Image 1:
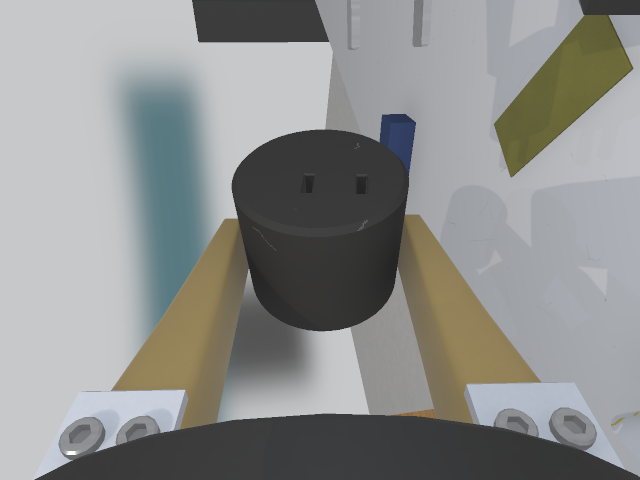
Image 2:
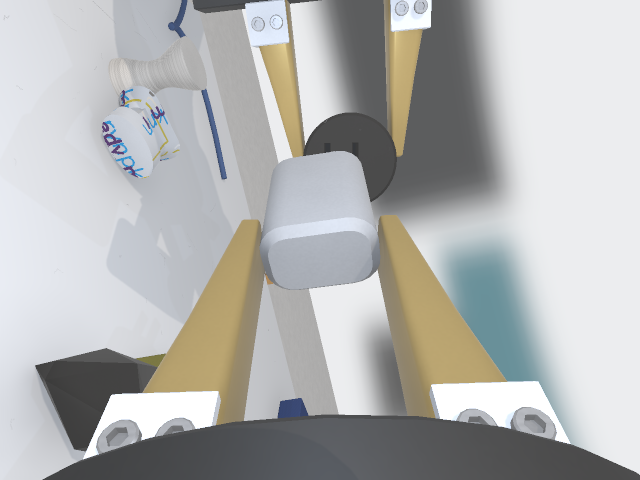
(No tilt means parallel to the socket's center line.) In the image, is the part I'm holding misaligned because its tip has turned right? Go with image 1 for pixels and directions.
Yes
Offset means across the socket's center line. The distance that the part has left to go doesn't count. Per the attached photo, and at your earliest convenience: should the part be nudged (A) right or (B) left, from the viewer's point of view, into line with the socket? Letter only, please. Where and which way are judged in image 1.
B
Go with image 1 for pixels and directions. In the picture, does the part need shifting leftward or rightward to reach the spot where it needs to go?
It needs shifting leftward.
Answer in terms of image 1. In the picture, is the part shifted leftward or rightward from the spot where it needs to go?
It's shifted rightward.
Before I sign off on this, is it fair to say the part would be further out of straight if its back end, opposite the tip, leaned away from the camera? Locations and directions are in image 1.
Yes
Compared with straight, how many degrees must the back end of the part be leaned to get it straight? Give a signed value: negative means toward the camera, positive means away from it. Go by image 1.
-20°
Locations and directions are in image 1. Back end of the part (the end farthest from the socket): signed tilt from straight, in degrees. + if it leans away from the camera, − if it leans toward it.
20°
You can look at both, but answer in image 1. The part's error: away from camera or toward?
Away from the camera.
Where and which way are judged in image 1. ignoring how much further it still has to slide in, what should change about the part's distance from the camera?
make it closer
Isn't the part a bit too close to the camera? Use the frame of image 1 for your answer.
No
